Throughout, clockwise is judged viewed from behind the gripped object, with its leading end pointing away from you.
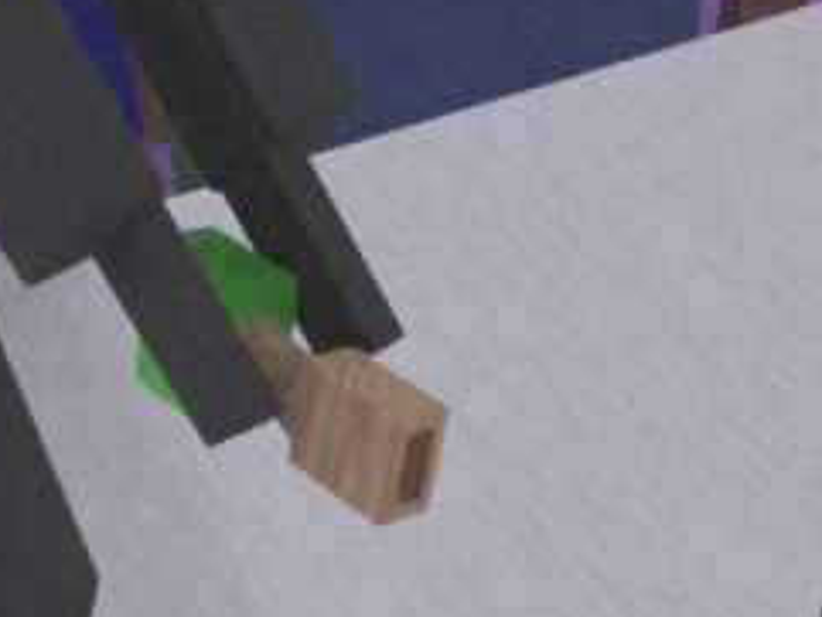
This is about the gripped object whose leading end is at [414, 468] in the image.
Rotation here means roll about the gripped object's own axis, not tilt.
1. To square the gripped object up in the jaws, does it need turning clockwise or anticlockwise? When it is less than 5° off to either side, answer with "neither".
clockwise
